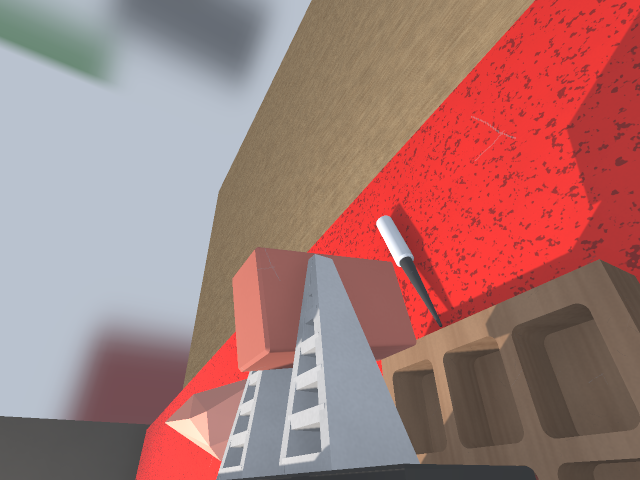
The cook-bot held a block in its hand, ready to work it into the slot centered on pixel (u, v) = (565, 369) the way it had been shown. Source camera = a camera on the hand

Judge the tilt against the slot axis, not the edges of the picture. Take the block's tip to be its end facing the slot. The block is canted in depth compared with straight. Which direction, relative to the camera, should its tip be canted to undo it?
Toward the camera
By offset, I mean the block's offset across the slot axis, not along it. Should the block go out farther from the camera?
No
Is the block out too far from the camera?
Yes
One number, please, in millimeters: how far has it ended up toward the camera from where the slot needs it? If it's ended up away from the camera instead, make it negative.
-37 mm
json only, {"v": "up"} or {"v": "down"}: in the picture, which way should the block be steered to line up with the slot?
{"v": "down"}
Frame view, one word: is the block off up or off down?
up
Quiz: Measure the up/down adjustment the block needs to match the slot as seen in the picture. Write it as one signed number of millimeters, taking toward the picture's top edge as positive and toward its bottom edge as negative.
-5 mm
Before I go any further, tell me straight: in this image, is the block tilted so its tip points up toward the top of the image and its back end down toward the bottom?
Yes
